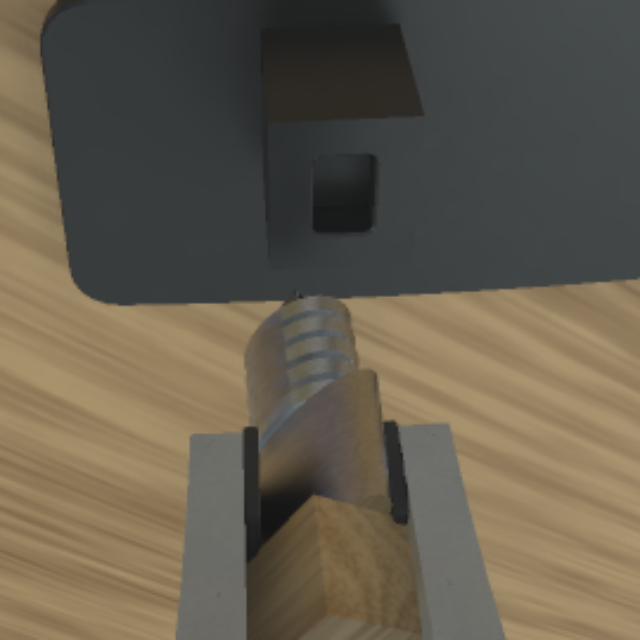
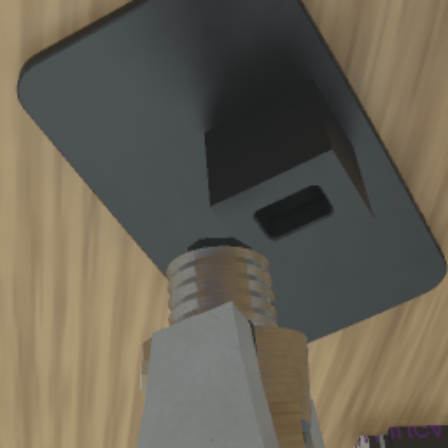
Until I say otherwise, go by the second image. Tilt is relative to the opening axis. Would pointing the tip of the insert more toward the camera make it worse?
Yes
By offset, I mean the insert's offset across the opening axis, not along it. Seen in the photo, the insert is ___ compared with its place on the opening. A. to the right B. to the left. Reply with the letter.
B
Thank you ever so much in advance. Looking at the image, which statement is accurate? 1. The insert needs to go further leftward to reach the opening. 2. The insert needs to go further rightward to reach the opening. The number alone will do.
2
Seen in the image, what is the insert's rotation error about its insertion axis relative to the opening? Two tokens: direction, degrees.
clockwise 30
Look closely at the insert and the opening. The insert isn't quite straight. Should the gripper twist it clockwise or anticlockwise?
anticlockwise
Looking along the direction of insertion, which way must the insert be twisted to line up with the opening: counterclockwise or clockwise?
counterclockwise
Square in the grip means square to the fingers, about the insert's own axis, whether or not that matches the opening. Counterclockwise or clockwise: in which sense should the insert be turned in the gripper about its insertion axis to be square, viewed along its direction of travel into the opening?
Counterclockwise
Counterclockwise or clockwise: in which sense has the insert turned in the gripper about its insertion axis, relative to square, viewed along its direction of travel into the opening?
Clockwise
